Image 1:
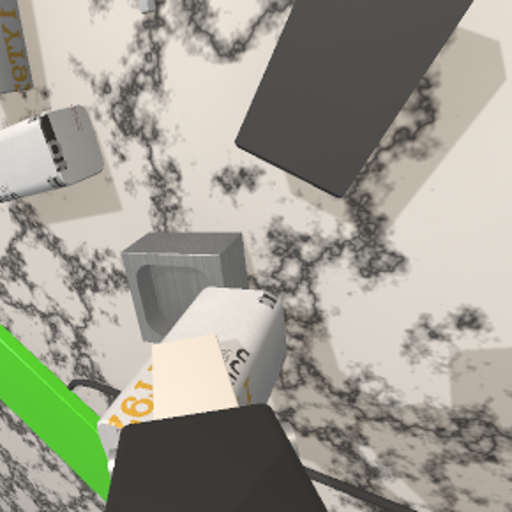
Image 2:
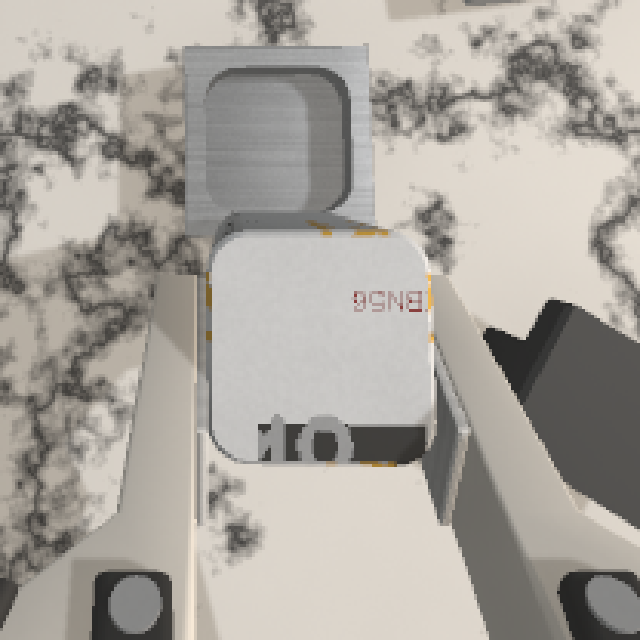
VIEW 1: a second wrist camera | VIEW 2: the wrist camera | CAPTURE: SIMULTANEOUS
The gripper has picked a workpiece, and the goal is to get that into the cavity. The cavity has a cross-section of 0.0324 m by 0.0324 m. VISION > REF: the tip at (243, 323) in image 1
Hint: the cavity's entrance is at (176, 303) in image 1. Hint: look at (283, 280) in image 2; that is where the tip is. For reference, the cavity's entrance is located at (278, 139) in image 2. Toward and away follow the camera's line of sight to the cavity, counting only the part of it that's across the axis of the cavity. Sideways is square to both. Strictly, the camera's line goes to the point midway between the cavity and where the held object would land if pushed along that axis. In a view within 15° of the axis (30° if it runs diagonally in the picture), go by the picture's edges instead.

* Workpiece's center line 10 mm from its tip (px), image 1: (232, 341)
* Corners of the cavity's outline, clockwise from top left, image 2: (204, 67), (348, 66), (354, 212), (206, 214)
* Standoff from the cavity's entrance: 7.5 mm
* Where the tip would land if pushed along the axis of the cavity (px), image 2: (280, 276)
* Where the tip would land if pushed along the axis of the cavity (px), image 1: (250, 312)

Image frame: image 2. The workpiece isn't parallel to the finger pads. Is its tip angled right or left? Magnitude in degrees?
2.2° right

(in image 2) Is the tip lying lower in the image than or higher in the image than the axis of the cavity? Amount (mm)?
29.7 mm lower

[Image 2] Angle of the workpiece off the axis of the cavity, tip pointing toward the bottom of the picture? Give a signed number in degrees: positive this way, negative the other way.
-1.3

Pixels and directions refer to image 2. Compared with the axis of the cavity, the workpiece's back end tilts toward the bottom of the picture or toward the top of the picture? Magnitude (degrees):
1.3° down

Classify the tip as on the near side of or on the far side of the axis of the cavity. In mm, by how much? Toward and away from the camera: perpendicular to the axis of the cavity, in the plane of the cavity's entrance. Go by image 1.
19.1 mm to the near side

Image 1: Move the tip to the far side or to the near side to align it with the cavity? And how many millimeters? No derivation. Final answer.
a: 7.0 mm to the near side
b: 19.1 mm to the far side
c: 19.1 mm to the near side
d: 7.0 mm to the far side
b
